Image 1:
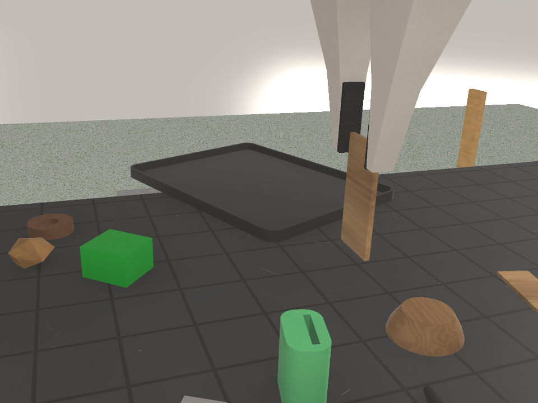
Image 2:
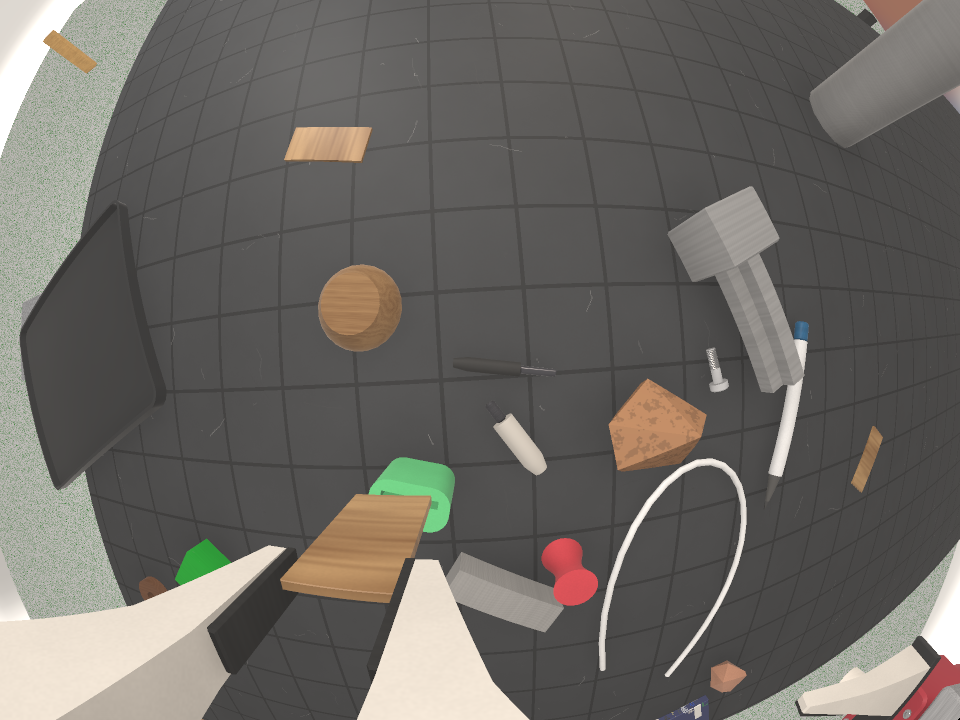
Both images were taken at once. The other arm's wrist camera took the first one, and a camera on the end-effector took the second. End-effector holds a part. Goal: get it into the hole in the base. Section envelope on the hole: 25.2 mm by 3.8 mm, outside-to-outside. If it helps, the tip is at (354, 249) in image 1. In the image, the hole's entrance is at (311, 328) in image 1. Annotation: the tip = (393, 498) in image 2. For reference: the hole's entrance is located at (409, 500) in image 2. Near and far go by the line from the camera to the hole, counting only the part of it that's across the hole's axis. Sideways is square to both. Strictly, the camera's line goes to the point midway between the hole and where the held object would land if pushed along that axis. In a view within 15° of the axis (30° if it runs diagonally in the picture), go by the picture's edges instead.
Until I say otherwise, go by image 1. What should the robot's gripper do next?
Roll the part 11.7° clockwise, as seen from its tail end. Move the part 16.8 mm left and 4.4 mm towards the camera. Then slide it straight in.

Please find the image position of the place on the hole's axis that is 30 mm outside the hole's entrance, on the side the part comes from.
(315, 273)

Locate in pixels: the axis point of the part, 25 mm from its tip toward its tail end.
(359, 198)

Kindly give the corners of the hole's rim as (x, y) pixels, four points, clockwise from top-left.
(302, 314), (310, 314), (320, 344), (312, 344)

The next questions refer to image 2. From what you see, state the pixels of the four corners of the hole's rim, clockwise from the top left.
(380, 490), (438, 502), (437, 509), (380, 498)

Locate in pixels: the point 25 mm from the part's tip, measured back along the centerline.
(372, 533)

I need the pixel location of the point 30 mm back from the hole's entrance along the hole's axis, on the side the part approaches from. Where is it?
(394, 530)

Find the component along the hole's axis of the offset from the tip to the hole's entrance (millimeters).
41.8

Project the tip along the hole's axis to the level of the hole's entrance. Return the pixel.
(414, 462)

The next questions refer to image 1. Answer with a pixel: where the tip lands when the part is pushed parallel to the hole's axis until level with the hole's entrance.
(346, 327)
